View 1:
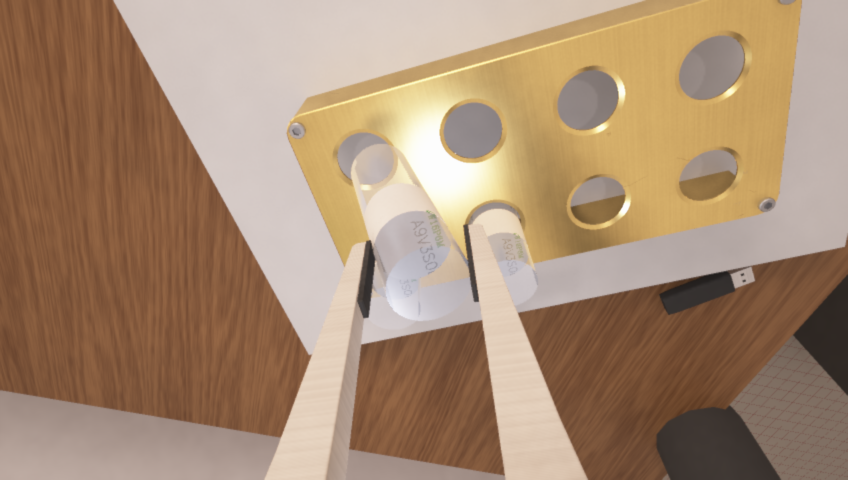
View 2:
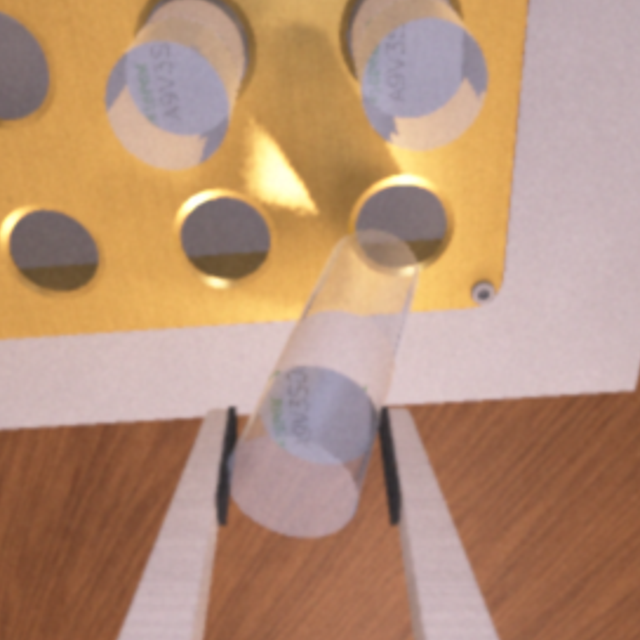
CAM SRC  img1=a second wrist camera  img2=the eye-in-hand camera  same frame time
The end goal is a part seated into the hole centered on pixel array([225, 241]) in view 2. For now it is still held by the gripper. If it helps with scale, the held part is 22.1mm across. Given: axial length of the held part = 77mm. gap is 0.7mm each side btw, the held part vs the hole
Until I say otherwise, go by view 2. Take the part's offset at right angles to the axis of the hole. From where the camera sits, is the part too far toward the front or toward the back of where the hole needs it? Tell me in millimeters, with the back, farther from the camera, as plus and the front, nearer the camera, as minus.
-3 mm
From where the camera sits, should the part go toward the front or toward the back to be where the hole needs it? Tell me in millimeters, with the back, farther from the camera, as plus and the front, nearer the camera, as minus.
+3 mm
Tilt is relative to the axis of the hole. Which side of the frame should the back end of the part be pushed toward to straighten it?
Right
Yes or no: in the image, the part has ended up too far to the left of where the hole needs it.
No
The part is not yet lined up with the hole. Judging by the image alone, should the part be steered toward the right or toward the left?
Toward the left
